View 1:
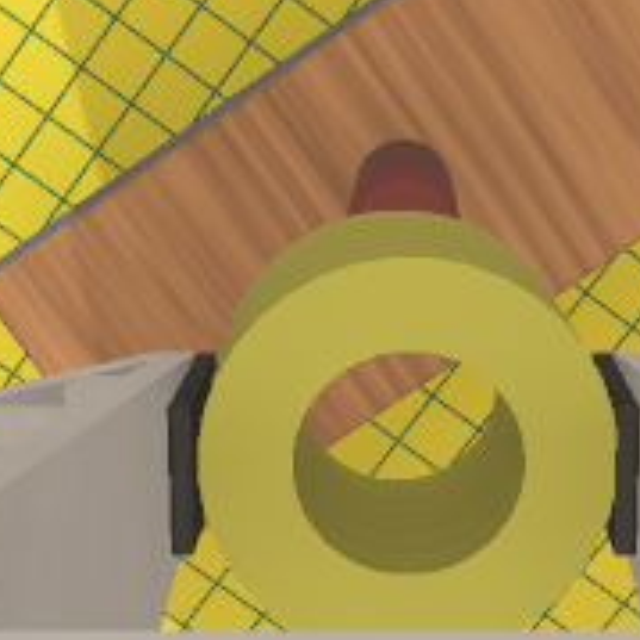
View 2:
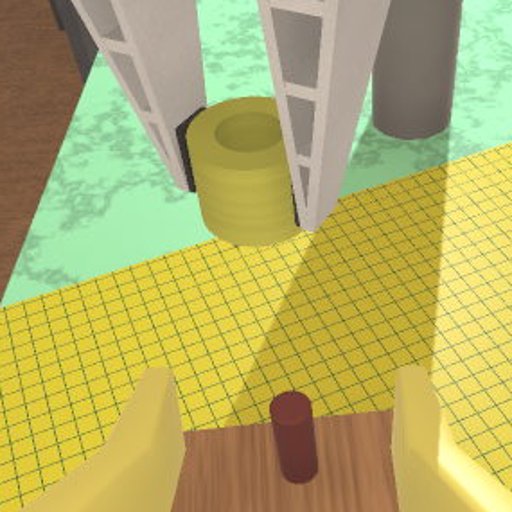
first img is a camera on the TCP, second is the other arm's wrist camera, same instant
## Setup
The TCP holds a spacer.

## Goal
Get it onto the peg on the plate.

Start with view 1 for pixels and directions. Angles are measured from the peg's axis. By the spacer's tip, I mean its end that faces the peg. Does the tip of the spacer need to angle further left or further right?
Further right

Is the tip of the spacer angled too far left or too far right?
Too far left

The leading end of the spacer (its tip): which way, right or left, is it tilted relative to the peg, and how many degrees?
Left, 2°
